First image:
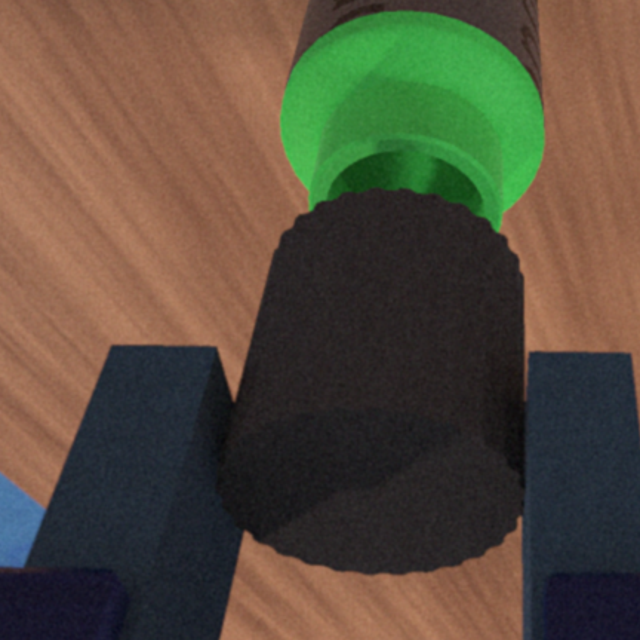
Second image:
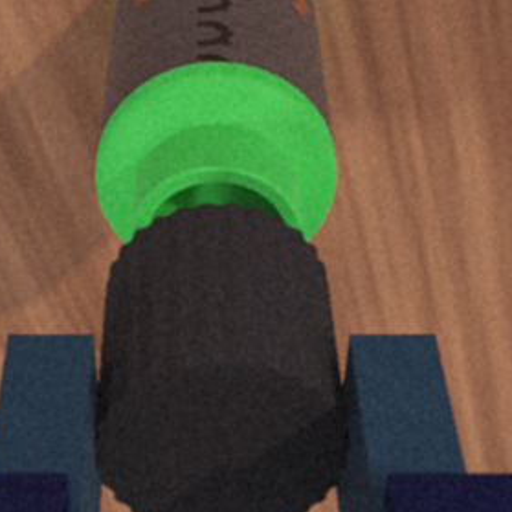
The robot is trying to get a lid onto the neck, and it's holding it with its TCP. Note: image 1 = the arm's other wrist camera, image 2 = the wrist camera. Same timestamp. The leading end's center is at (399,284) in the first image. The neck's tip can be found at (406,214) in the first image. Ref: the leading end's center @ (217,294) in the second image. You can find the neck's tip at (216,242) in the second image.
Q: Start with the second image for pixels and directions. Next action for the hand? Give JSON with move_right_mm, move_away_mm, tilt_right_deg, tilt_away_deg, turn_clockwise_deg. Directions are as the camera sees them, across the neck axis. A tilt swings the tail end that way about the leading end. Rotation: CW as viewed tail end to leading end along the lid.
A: {"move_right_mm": 0.0, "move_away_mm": 0.4, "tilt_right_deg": -1, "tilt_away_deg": -1, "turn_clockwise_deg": 0}
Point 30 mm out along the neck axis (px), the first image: (388,387)
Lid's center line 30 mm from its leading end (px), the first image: (374,485)
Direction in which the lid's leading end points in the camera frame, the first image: [-0.01, -0.71, 0.70]
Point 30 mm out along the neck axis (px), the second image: (217,374)
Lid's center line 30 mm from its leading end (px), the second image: (221,445)
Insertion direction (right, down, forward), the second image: [0.01, -0.70, 0.71]
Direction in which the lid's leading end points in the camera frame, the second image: [0.00, -0.71, 0.71]
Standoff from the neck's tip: 13 mm
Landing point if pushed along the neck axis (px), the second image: (216,240)
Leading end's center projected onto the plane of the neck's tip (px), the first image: (406,215)
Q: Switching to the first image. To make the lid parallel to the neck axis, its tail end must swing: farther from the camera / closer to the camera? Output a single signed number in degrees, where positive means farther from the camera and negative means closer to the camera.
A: 1
